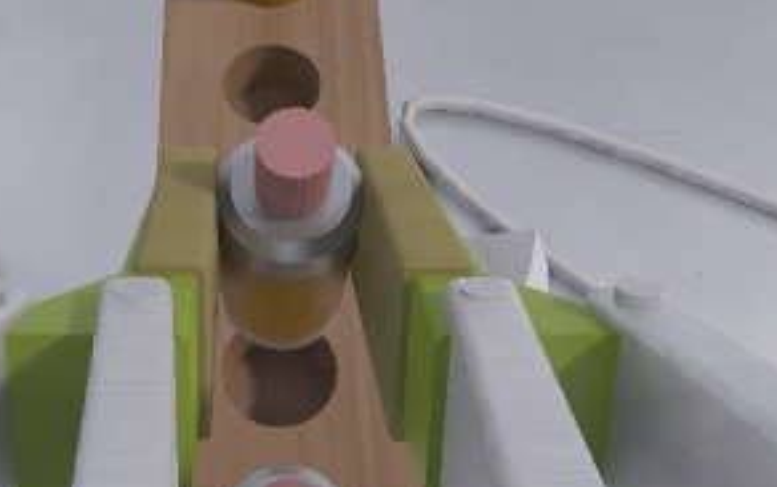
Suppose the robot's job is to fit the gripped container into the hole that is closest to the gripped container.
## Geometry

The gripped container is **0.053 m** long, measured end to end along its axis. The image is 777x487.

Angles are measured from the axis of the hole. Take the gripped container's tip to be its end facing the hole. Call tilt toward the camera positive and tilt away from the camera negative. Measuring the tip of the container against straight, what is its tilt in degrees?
-2°

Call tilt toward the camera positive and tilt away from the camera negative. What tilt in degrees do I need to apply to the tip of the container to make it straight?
+2°

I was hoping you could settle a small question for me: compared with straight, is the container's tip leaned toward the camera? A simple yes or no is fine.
No

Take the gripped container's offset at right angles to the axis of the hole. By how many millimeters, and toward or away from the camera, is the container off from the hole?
5.1 mm away from the camera.

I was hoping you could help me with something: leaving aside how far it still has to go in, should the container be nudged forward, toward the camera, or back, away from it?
forward

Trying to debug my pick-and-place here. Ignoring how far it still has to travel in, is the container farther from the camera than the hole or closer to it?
Farther
